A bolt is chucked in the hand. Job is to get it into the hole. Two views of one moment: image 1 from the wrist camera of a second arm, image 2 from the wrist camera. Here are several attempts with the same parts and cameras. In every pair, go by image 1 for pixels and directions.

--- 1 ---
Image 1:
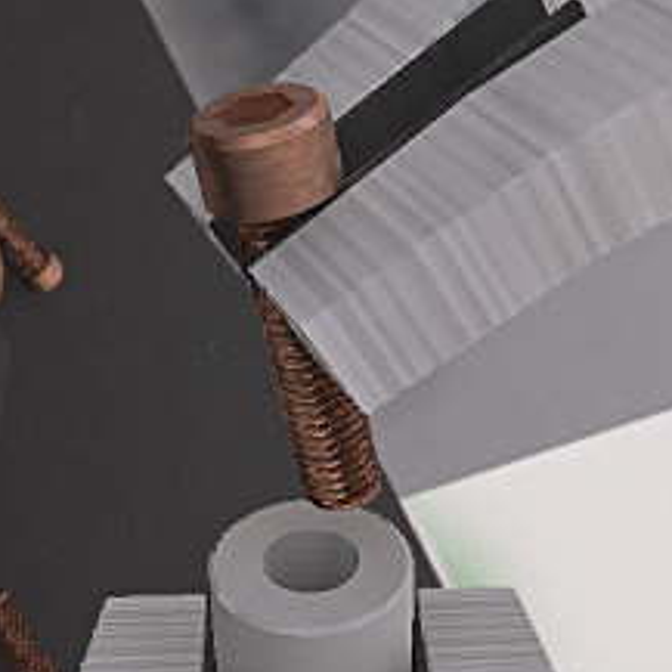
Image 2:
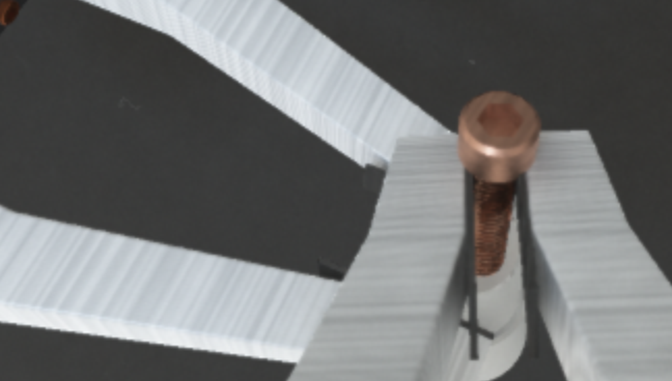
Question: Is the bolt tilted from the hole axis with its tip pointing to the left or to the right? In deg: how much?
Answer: Right, 10 degrees
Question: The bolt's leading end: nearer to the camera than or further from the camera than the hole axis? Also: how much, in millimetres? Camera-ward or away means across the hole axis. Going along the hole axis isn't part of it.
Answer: Further, 3 mm
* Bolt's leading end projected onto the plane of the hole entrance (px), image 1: [344, 531]
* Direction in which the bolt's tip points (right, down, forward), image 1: [0.19, 0.82, 0.54]

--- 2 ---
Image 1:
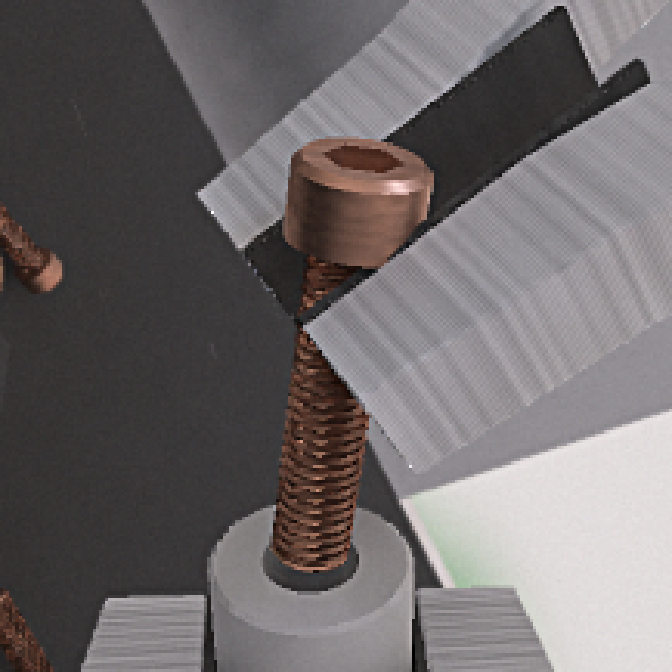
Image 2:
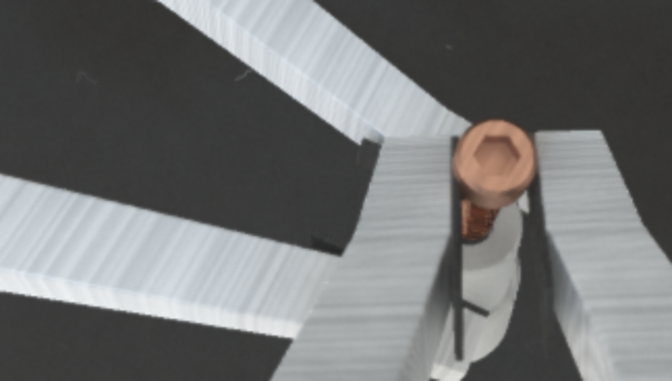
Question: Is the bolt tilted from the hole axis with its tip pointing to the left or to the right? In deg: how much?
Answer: Left, 8 degrees
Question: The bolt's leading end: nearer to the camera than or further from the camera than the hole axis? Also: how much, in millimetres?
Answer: 0 mm
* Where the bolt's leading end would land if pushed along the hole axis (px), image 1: [309, 557]
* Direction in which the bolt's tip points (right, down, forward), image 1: [-0.12, 0.88, 0.47]

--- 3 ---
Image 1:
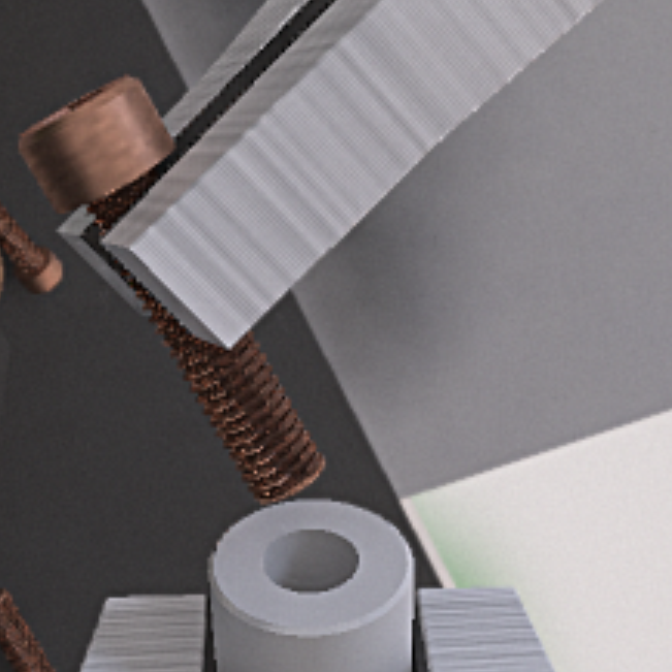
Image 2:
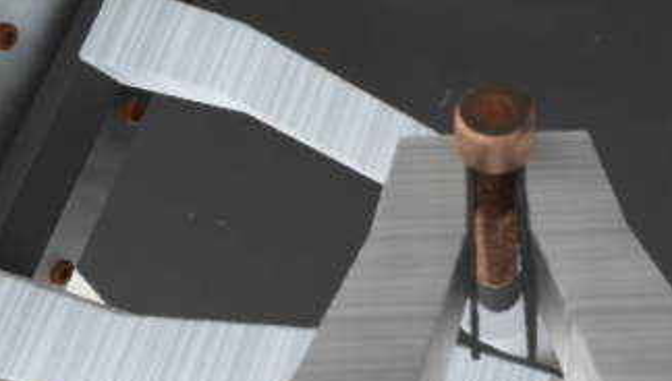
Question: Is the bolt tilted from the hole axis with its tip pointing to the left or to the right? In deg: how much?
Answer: Right, 26 degrees
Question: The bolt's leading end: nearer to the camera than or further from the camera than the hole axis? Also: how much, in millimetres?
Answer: Further, 2 mm
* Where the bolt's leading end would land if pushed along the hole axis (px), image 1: [293, 547]
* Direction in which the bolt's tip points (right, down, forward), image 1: [0.47, 0.83, 0.30]
